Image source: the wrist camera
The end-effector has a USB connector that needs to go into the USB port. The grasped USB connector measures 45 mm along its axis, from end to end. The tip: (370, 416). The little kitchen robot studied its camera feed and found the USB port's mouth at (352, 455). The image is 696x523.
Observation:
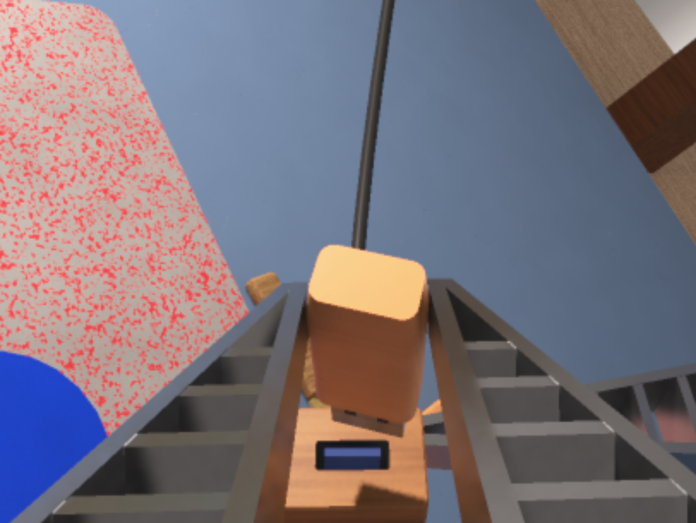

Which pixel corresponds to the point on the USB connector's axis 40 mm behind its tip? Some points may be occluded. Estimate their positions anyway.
(367, 298)
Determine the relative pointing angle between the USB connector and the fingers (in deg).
47°
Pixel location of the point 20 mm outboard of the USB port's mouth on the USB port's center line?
(355, 389)
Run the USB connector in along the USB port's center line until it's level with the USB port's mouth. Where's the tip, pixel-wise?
(368, 449)
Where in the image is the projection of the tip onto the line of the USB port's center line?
(354, 421)
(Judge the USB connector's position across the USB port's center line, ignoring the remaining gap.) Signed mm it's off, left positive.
-3 mm
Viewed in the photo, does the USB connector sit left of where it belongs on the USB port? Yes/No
No
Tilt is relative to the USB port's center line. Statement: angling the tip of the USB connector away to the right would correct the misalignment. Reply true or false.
false
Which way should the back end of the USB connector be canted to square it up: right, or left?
It should be canted right.
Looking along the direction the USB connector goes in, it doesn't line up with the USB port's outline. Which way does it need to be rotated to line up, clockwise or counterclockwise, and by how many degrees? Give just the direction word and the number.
counterclockwise 15
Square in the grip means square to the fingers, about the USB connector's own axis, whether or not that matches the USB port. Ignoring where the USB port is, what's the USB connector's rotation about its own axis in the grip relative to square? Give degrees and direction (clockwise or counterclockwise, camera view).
15° clockwise
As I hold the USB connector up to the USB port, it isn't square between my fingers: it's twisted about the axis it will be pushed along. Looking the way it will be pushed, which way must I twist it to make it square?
Counterclockwise
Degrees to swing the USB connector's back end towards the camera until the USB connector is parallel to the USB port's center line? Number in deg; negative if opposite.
-9
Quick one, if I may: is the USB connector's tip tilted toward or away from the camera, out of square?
Away
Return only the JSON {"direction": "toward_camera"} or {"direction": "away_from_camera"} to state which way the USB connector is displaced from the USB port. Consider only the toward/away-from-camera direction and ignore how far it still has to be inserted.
{"direction": "away_from_camera"}
